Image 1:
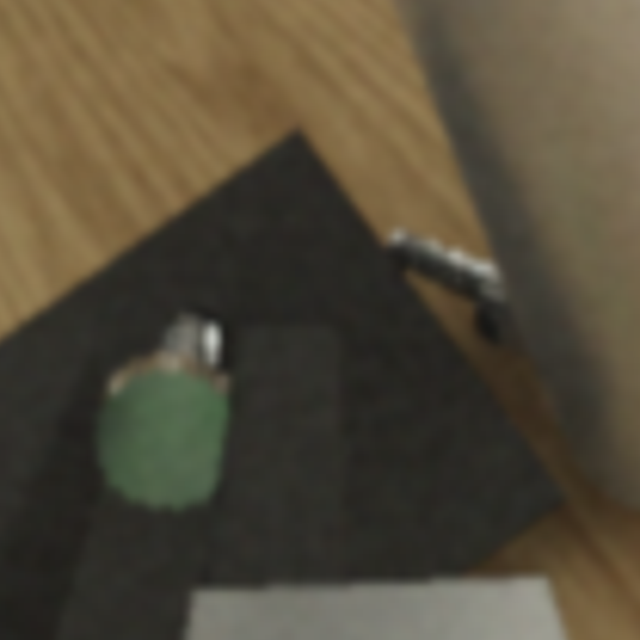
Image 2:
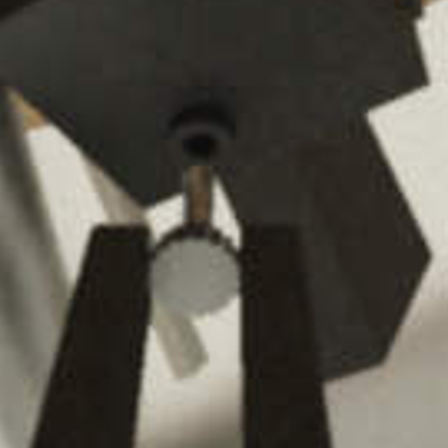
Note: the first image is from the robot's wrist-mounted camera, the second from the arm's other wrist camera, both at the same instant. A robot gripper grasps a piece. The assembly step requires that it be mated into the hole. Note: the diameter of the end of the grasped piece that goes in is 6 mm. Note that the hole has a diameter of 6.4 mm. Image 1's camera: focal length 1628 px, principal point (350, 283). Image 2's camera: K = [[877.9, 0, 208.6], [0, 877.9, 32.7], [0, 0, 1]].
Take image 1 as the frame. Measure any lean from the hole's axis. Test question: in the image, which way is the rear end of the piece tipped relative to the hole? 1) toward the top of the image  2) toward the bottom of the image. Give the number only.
2
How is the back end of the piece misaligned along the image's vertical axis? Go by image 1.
Tilted down
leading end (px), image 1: (191, 338)
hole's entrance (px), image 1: (197, 340)
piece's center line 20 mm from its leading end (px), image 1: (177, 397)
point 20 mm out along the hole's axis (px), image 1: (184, 335)
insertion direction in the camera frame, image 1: [-0.03, 0.06, 1.00]
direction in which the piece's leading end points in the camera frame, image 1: [-0.02, -0.27, 0.96]
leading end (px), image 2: (200, 178)
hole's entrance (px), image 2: (201, 147)
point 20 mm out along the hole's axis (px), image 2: (196, 229)
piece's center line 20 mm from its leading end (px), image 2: (196, 237)
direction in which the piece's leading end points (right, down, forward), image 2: [0.02, -0.33, 0.94]
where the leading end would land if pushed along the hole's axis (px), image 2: (201, 147)
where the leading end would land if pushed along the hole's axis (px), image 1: (196, 340)
